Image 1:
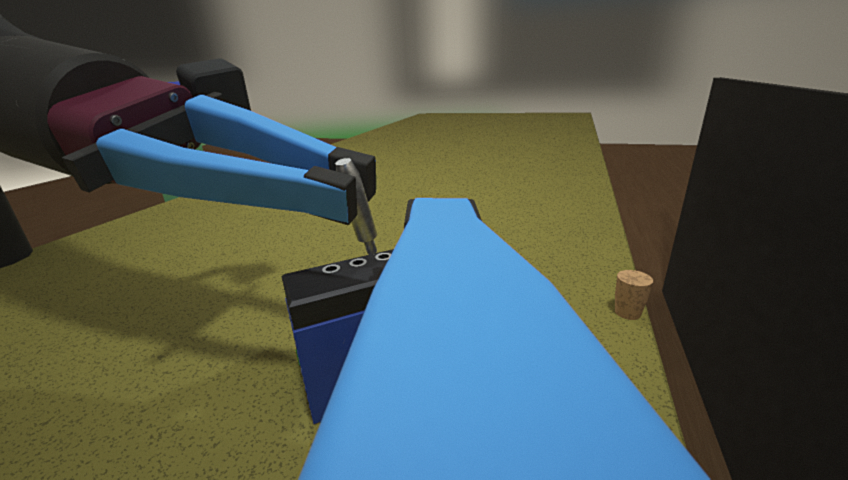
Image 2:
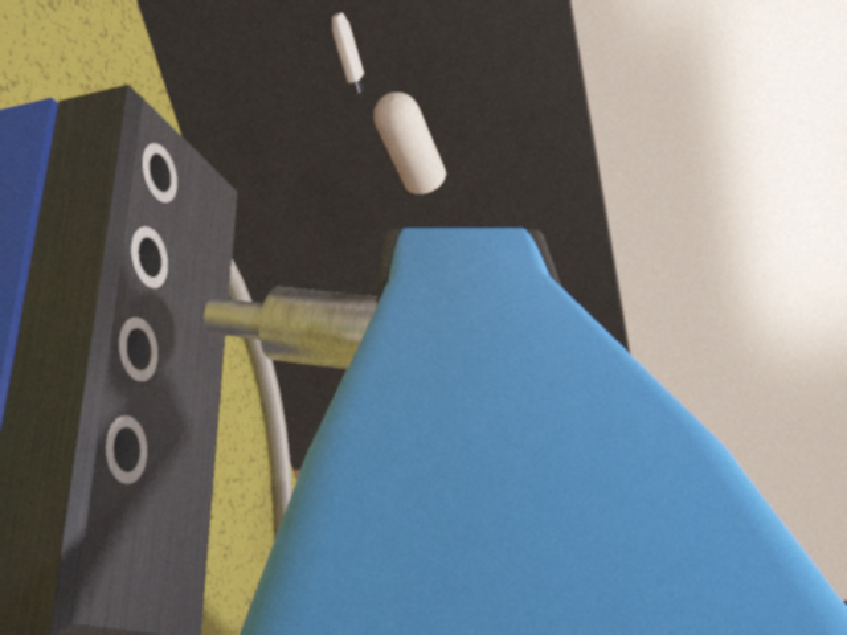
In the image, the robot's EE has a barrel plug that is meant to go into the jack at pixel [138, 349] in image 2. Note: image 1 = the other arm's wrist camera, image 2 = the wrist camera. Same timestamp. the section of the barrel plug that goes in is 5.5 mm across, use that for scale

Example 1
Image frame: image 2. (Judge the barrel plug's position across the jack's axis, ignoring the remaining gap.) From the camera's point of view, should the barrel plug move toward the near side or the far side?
Toward the near side.
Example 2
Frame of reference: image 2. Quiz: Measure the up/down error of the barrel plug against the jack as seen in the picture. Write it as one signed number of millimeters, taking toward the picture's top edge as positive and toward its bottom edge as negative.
+3.5 mm
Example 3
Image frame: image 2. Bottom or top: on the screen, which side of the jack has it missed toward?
top
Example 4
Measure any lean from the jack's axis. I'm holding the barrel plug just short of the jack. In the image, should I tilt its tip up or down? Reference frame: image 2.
Down
